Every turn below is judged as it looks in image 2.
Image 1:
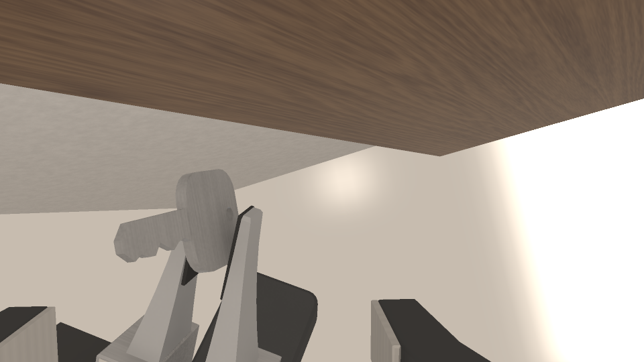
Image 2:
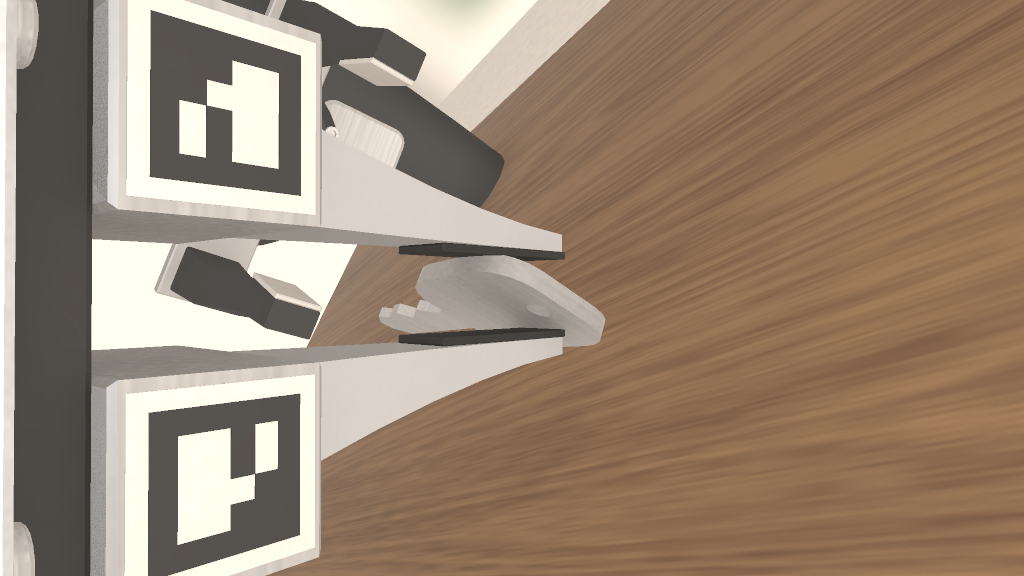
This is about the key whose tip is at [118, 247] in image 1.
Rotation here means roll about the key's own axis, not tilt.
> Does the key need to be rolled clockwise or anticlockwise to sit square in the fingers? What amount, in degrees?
anticlockwise, 27°

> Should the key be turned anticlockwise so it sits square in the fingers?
yes
